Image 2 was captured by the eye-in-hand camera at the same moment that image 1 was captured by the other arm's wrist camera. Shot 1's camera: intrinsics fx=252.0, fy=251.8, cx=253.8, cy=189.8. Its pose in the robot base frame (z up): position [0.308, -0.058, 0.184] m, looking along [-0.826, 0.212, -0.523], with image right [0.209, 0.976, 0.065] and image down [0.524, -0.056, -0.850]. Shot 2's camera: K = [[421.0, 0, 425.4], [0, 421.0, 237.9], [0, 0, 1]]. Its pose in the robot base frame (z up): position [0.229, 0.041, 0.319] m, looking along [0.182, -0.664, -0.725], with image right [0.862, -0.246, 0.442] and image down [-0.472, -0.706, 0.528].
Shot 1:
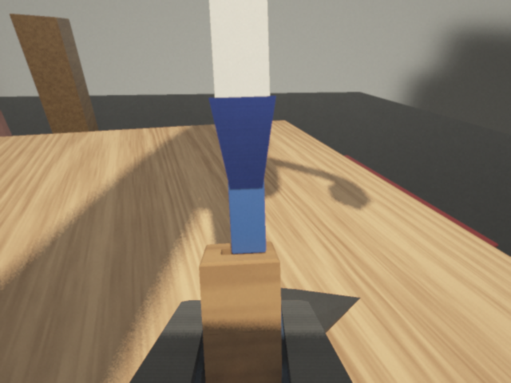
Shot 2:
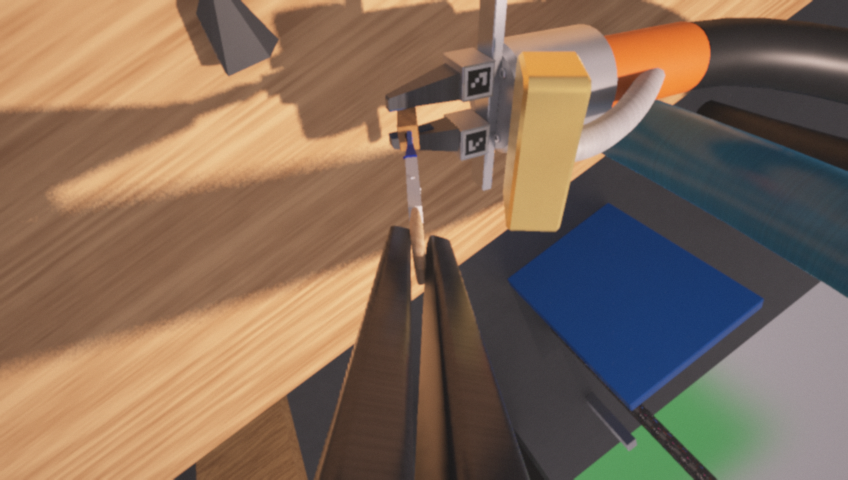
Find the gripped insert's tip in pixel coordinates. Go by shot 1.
[249, 250]
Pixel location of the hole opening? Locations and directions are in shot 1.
[239, 251]
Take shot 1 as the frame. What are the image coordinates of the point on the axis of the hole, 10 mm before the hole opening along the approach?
[237, 192]
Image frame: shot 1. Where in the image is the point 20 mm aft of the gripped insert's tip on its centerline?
[243, 126]
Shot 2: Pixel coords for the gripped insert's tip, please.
[409, 136]
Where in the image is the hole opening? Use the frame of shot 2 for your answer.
[408, 138]
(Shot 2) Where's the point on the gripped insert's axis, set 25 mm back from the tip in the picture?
[412, 166]
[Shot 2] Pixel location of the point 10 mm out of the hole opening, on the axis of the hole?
[408, 150]
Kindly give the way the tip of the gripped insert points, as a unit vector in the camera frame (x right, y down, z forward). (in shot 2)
[-0.07, -0.68, 0.73]
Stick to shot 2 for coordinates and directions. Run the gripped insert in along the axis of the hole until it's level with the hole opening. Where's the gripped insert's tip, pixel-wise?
[409, 135]
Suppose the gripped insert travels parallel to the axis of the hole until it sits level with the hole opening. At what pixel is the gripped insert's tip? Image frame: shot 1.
[249, 252]
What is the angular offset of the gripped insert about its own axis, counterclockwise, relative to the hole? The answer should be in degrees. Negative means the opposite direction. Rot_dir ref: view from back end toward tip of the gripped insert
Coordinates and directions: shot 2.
-2
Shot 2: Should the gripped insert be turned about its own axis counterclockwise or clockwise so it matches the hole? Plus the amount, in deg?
2° counterclockwise
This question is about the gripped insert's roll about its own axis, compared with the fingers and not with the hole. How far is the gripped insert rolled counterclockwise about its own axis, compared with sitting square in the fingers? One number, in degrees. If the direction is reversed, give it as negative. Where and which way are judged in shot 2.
+21
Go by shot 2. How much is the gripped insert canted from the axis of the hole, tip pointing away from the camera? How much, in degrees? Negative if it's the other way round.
-1
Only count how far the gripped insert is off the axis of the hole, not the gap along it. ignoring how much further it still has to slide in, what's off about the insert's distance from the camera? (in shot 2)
it's too close
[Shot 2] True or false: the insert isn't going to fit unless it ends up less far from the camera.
False
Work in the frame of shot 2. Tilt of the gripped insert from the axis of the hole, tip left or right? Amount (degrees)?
1° left
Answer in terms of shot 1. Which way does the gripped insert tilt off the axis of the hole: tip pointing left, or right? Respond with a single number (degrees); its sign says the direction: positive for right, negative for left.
+1
